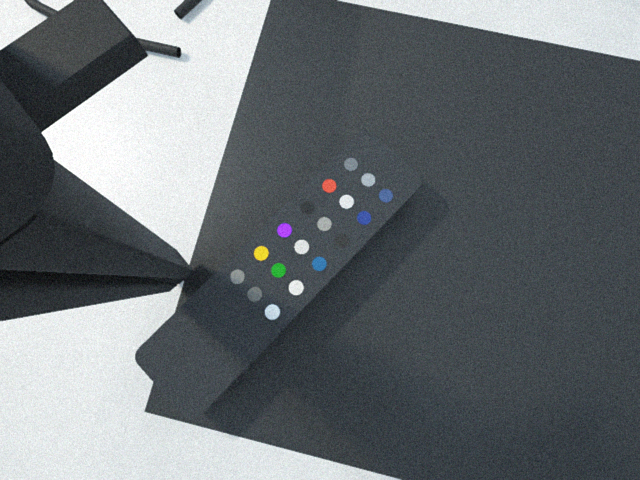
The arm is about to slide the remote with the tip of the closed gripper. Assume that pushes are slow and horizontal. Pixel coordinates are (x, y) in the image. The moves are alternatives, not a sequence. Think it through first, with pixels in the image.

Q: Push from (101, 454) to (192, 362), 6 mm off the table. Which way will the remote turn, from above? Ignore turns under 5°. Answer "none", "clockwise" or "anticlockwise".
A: Center of mass: (286, 266)
The line of the push goes through the center of mass.
That leaves almost no lever to turn it.
Answer: none

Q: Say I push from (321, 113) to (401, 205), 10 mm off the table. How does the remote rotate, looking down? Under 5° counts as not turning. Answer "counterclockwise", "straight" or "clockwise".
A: Center of mass: (286, 266)
Looking along the push, its line passes 66 mm left of the center of mass.
Pushing on the left turns it clockwise.
Answer: clockwise

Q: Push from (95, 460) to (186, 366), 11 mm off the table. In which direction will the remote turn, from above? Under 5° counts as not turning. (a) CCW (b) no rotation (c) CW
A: Center of mass: (286, 266)
The line of the push goes through the center of mass.
That leaves almost no lever to turn it.
Answer: b

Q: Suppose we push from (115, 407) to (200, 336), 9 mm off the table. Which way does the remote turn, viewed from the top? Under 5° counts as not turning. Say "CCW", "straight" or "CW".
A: Center of mass: (286, 266)
The line of the push goes through the center of mass.
That leaves almost no lever to turn it.
Answer: straight

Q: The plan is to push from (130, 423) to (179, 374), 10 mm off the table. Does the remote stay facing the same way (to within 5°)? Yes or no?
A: Center of mass: (286, 266)
The line of the push goes through the center of mass.
That leaves almost no lever to turn it.
Answer: Yes

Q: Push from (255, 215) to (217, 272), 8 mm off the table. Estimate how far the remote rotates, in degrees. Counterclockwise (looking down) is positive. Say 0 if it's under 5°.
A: Center of mass: (286, 266)
Looking along the push, its line passes 28 mm right of the center of mass.
The fingertip meets that side 77° from head-on, so it slides along it, and the force ends up near the center of mass.
Answer: 0
